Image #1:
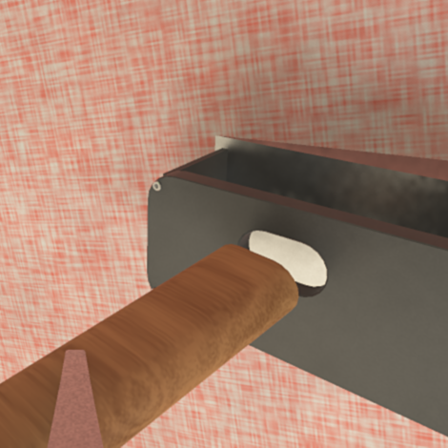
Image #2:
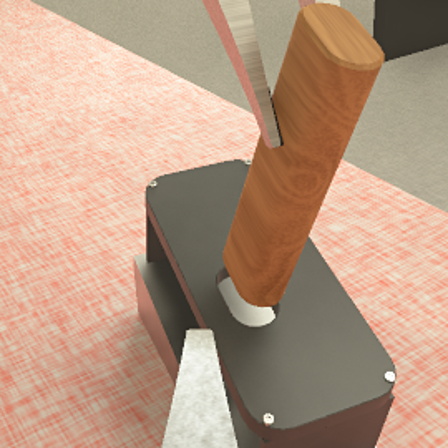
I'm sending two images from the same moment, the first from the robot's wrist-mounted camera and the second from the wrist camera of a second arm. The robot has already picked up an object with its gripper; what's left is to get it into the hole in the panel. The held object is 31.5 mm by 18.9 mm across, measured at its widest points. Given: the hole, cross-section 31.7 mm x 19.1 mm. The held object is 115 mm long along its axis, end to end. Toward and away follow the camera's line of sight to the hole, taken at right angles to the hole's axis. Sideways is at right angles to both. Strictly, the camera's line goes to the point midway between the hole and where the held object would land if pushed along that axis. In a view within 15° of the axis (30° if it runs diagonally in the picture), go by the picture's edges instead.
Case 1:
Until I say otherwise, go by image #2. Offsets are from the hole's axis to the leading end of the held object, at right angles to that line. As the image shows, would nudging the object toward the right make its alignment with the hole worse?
Yes
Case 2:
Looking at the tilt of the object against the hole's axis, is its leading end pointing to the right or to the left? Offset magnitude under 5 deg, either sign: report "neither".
Left
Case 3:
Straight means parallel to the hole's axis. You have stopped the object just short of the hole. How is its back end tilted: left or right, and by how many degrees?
Right, 8°
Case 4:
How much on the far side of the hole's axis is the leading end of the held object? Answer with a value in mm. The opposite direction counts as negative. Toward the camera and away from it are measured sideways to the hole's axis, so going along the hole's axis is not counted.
-1.3
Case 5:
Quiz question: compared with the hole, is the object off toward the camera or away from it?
Toward it
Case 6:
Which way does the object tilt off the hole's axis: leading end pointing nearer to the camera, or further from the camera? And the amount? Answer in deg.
3 deg further
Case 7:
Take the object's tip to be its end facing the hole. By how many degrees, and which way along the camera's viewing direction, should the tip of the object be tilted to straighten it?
3° toward the camera
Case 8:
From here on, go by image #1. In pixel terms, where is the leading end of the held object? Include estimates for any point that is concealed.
[256, 275]
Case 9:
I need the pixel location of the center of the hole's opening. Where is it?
[279, 262]
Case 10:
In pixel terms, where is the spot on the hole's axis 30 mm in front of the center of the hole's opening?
[234, 298]
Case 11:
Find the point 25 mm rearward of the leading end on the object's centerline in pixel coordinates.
[208, 309]
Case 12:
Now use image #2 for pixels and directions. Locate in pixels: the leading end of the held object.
[252, 274]
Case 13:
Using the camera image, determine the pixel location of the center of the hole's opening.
[247, 293]
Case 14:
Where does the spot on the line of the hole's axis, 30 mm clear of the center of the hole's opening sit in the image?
[254, 241]
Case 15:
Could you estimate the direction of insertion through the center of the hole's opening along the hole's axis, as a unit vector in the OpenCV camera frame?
[-0.05, 0.78, 0.62]
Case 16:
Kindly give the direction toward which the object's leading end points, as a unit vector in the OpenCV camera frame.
[-0.17, 0.72, 0.67]
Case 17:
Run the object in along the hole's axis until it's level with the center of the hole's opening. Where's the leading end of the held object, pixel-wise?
[249, 295]
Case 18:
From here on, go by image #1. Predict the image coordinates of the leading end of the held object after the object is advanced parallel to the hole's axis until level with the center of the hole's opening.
[275, 261]
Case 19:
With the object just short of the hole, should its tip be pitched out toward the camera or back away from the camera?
Back away from the camera
